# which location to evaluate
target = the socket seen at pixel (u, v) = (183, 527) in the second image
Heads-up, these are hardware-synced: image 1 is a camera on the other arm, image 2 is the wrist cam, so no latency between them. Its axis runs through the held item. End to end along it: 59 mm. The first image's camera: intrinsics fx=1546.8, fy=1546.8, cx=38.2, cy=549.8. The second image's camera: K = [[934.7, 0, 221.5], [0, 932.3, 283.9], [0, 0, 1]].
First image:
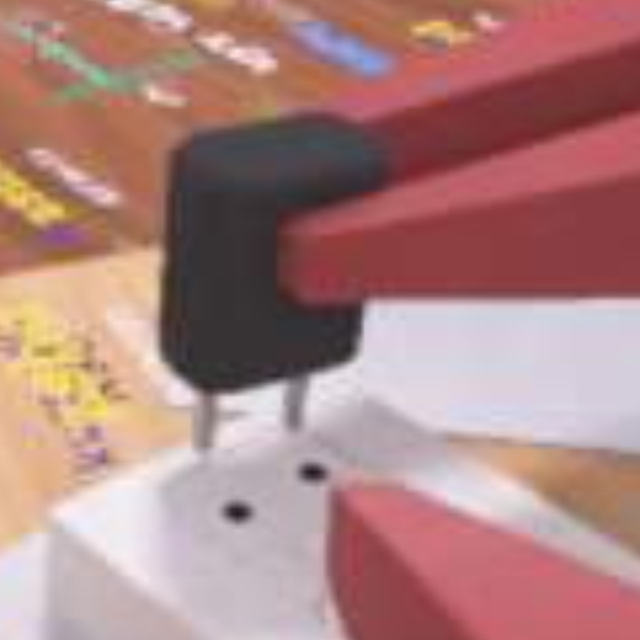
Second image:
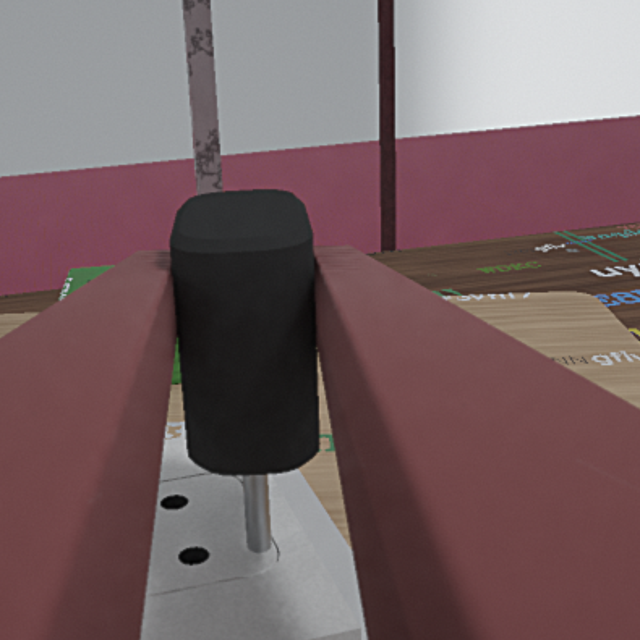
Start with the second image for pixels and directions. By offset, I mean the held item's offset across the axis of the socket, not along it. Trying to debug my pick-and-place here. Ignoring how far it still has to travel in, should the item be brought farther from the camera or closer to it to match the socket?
Farther
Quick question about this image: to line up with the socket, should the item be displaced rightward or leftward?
It should be displaced leftward.
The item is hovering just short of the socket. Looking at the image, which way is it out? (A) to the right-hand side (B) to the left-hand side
A
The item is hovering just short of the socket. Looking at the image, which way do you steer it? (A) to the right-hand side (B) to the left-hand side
B
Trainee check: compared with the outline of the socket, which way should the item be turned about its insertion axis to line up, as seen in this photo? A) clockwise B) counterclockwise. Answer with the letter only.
B
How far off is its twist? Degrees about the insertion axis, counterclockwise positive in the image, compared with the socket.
-14
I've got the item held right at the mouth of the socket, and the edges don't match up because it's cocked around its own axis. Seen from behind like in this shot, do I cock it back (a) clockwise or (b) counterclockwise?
b
